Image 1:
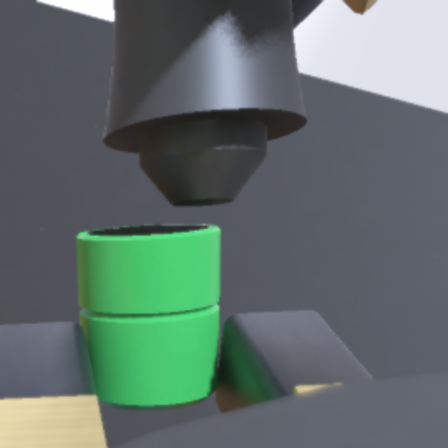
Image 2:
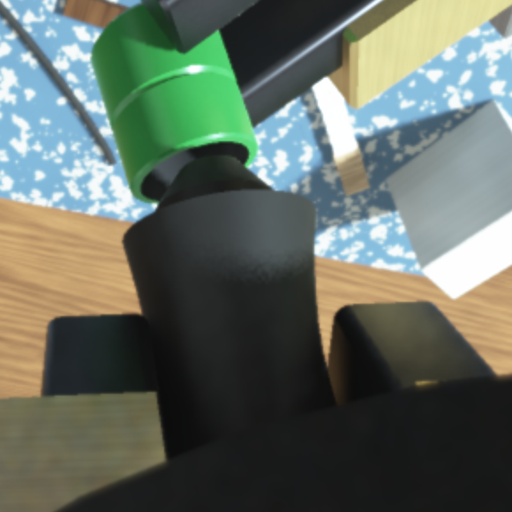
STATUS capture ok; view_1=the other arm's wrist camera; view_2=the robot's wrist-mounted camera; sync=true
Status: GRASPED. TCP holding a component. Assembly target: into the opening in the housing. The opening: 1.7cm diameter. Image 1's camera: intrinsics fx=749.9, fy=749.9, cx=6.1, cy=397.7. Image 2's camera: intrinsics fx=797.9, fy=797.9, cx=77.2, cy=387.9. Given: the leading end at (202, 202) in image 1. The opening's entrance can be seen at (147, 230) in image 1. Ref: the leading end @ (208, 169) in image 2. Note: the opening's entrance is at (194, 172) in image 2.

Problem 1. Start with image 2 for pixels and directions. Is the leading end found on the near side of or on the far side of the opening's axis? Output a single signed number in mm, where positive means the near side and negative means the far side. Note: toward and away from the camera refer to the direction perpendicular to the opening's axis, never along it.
7.3
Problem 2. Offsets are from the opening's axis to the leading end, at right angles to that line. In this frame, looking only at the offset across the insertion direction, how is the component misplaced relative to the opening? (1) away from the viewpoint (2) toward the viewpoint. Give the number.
2
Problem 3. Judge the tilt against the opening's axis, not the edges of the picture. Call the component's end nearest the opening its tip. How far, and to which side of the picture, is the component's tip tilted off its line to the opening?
9.6° to the right
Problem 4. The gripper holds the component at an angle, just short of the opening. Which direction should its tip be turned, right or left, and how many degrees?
Left, 9.6 degrees
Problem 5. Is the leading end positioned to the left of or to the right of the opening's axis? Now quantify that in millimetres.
right, 2.1 mm
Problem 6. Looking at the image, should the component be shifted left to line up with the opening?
Yes
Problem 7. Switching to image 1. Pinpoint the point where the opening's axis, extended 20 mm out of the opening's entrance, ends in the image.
(144, 77)
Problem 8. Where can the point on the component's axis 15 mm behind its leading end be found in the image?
(201, 88)
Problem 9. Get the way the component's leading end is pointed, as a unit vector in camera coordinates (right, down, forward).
[0.04, 0.99, 0.12]
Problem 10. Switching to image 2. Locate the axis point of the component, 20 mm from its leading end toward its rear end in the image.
(227, 306)
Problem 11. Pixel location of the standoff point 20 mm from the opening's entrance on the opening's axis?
(234, 295)
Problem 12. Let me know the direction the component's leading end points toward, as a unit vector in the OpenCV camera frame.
[-0.10, -0.98, 0.17]
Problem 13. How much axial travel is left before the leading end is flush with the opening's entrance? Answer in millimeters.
3.4 mm
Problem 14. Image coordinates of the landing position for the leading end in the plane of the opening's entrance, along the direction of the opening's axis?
(201, 147)
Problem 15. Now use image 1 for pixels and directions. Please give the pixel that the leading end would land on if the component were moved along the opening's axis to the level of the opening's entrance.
(202, 227)
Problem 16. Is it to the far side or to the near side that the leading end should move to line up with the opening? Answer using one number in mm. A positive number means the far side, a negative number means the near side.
0.9
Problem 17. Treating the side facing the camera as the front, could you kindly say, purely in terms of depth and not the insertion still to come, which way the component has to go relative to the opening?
Toward the back
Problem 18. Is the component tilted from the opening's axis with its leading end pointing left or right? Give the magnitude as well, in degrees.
right, 0.8 deg
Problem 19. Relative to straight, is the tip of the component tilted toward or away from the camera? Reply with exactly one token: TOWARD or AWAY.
TOWARD
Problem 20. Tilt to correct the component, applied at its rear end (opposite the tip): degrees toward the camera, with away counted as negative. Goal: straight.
9.5°
